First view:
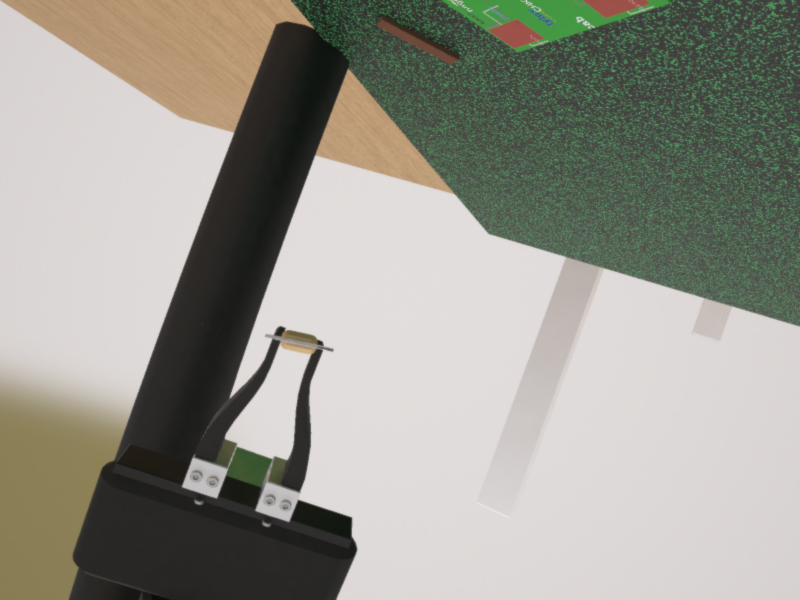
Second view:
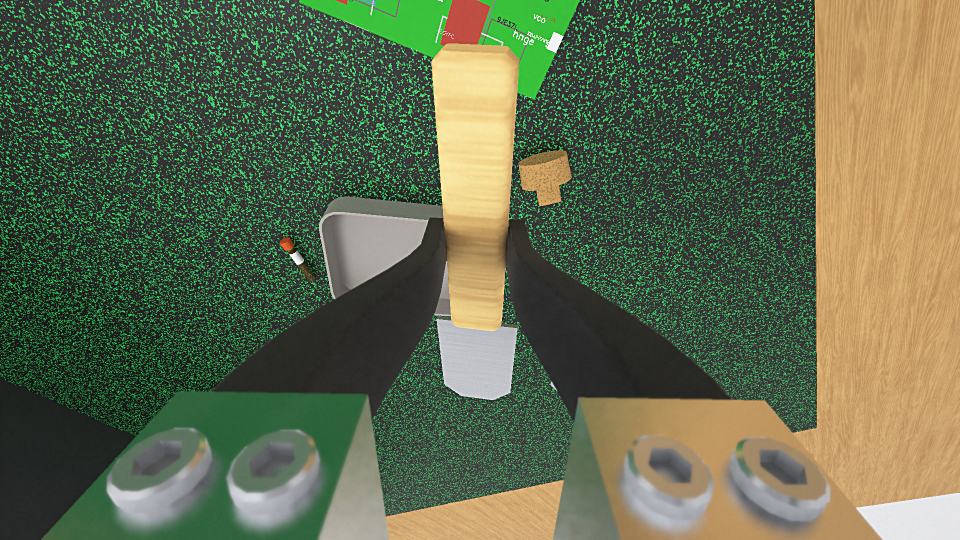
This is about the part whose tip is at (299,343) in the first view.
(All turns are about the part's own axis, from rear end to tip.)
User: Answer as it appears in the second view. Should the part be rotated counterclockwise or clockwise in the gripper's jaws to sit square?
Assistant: Counterclockwise
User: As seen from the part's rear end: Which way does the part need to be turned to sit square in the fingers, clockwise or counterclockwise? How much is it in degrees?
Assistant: Counterclockwise, 7.7°
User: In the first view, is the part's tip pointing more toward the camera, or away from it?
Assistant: Toward
